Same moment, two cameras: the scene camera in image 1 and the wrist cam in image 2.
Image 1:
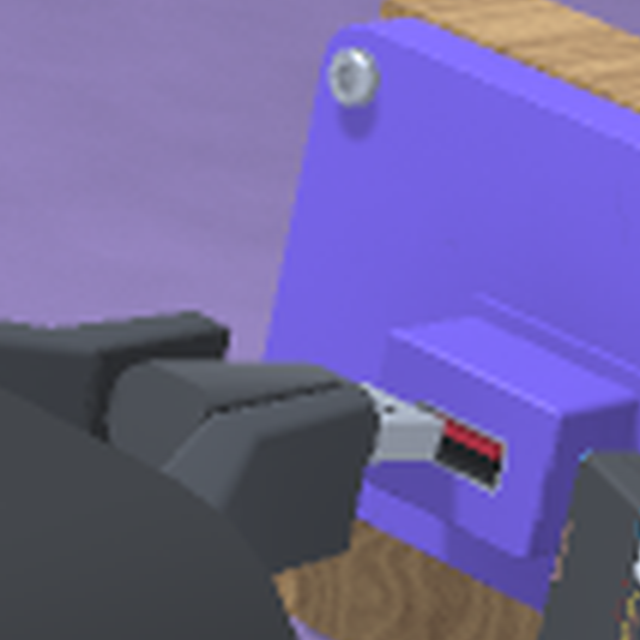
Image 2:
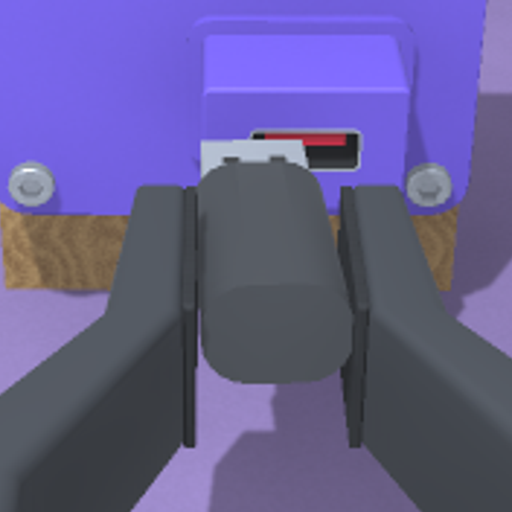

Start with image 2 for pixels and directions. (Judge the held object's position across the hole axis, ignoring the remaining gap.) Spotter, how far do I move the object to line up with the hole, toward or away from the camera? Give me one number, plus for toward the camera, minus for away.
-1.1 mm

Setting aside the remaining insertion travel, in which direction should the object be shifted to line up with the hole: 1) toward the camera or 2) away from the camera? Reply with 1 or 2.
2

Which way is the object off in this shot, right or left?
It's off to the left.

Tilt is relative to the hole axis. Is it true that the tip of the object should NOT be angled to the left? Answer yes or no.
yes

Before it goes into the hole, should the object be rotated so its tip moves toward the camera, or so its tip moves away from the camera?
It should be rotated so its tip moves toward the camera.
